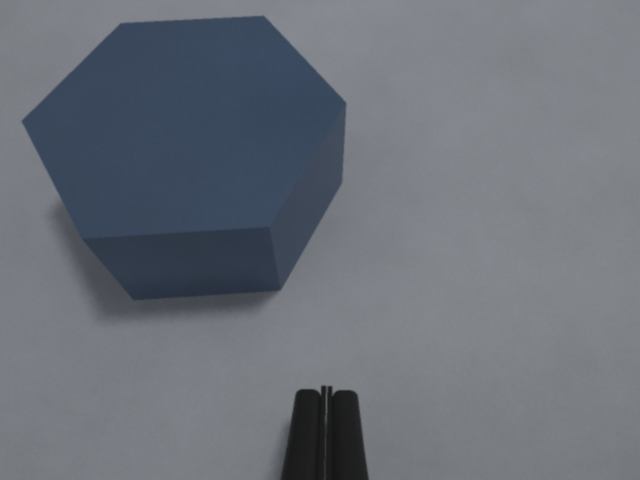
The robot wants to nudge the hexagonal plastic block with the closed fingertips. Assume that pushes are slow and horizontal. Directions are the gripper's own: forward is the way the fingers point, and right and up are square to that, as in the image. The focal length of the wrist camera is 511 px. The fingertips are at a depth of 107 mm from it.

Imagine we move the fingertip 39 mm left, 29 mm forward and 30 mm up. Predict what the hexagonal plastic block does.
It slides, and turns clockwise by about 15° (seen from above).

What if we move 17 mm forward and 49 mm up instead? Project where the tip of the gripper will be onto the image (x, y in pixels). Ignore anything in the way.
(331, 173)
